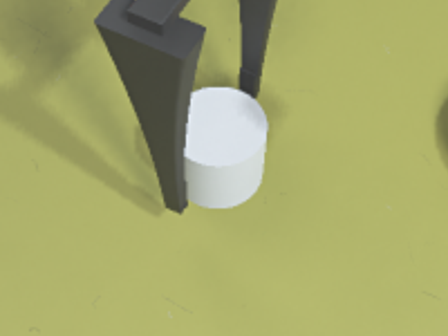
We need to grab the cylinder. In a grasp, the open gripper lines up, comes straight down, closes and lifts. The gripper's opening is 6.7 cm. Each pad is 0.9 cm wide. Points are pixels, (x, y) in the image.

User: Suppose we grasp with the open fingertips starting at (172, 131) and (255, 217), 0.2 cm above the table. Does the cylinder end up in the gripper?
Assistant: Yes.
